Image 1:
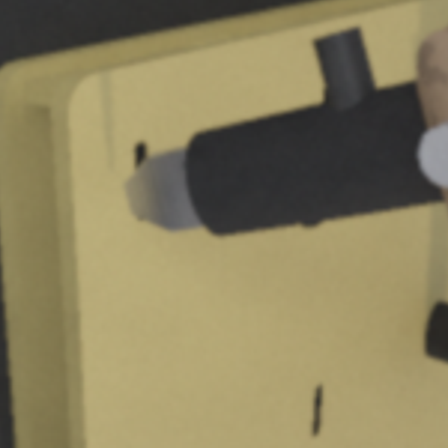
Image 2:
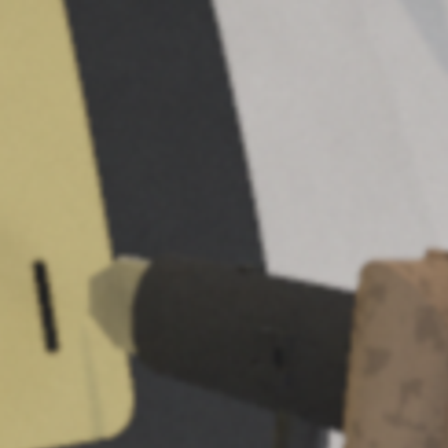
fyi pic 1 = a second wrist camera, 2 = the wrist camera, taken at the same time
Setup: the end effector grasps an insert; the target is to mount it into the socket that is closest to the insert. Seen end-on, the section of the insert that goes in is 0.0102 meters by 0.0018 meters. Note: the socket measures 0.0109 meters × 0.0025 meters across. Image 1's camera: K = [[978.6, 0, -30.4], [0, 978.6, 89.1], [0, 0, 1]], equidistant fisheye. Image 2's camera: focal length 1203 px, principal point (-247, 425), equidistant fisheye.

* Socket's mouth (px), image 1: (141, 181)
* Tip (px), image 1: (128, 198)
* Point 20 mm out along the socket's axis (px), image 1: (259, 211)
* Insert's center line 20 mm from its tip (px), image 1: (258, 175)
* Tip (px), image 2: (90, 295)
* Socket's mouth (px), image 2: (46, 306)
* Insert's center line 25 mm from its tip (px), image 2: (241, 333)
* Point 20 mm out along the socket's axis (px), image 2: (176, 276)
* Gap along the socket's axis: 2.5 mm
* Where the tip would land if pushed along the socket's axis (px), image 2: (75, 298)
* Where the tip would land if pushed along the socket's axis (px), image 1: (115, 195)
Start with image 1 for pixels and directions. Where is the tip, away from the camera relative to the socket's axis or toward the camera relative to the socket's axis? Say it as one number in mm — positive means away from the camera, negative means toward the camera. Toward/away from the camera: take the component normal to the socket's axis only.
-4.1
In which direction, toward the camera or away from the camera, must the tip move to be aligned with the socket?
Away
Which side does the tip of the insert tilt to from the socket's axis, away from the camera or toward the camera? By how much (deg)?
0 deg
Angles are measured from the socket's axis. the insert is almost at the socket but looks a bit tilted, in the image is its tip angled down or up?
its tip is angled down.
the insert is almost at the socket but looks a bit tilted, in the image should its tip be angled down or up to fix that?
its tip should be angled up.
